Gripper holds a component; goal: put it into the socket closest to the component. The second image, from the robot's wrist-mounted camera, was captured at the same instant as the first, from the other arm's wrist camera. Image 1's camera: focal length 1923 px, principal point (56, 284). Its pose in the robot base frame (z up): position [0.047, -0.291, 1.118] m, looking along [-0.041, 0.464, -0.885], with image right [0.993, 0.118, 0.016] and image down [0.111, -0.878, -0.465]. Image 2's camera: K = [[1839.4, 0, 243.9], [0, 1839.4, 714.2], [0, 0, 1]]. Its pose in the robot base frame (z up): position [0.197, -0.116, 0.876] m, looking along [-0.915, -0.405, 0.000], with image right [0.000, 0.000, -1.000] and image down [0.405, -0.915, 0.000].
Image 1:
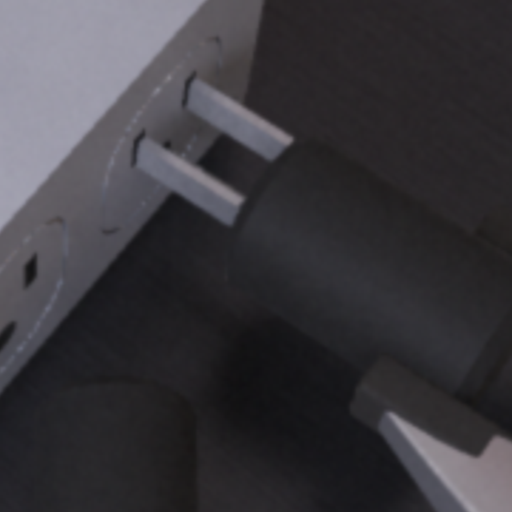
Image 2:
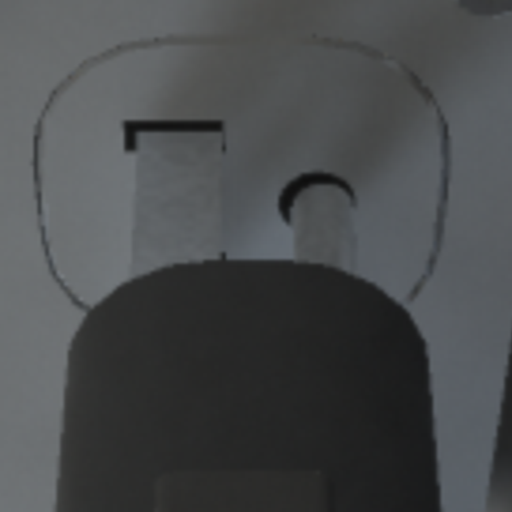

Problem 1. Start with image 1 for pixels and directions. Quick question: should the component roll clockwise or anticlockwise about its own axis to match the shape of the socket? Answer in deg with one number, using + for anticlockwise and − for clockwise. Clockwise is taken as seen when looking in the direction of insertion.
0.0

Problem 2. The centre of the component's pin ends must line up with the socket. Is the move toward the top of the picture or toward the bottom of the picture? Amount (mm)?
0 mm

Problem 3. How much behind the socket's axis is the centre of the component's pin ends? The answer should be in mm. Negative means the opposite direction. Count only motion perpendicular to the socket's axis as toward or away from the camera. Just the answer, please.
0
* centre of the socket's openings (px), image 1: (161, 137)
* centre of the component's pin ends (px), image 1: (162, 139)
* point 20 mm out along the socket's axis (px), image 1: (273, 208)
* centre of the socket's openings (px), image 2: (241, 203)
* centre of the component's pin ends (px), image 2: (247, 204)
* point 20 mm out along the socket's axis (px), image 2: (241, 383)
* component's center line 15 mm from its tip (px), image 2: (248, 336)
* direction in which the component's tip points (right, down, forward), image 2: [0.00, -0.81, 0.58]
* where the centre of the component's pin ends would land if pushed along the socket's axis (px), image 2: (247, 203)
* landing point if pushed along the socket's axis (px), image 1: (161, 138)
